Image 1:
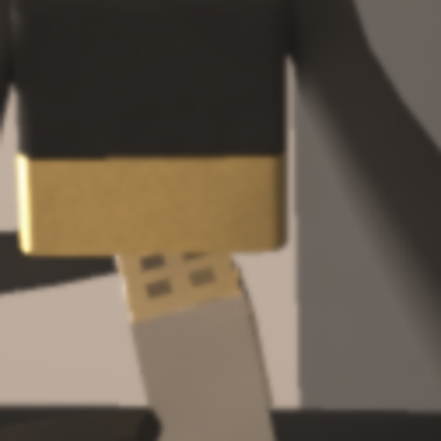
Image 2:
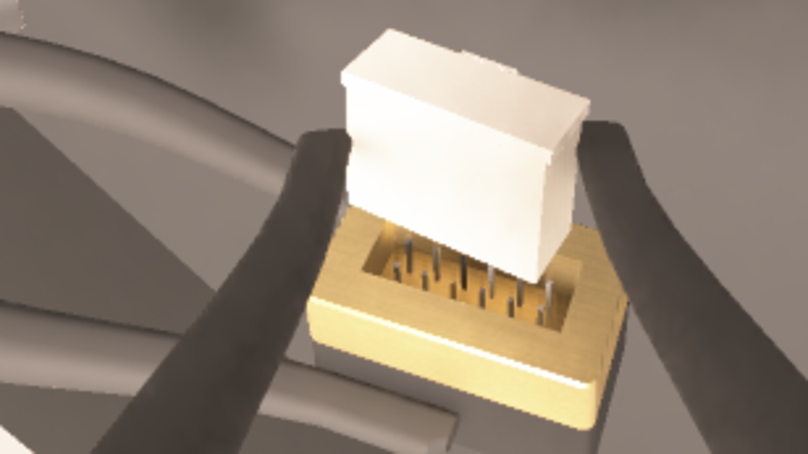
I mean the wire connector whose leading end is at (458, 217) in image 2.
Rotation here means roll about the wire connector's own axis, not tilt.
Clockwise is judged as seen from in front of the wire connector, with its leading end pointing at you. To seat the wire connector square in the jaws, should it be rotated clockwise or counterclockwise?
Clockwise

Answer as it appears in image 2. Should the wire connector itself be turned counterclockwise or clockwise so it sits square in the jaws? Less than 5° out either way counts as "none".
Counterclockwise

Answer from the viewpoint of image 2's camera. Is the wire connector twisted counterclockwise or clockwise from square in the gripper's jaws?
Clockwise
